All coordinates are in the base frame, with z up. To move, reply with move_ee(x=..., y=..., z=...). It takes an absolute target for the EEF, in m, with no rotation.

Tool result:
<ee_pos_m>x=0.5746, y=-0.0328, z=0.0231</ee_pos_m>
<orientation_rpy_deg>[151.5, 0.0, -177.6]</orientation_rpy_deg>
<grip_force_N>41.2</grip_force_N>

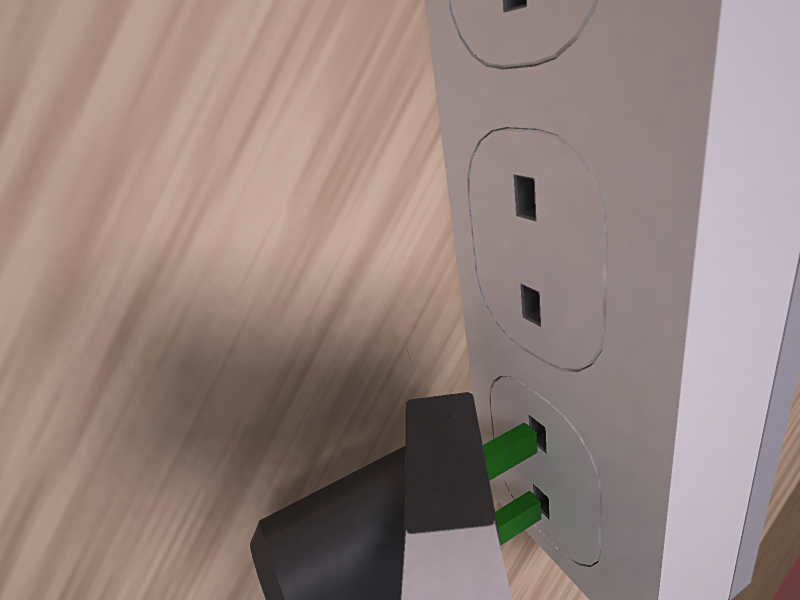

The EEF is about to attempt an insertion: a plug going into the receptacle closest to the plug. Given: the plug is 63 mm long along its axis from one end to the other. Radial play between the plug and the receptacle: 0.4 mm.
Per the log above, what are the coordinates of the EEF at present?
x=0.5746, y=-0.0328, z=0.0231
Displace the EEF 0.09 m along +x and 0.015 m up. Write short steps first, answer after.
Now at x=0.5746, y=-0.0328, z=0.0231
Move by x=0.0900, y=0.0000, z=0.0150
x: 0.5746 + 0.0900 = 0.6646
y: -0.0328 + 0.0000 = -0.0328
z: 0.0231 + 0.0150 = 0.0381
Final answer: move_ee(x=0.6646, y=-0.0328, z=0.0381)
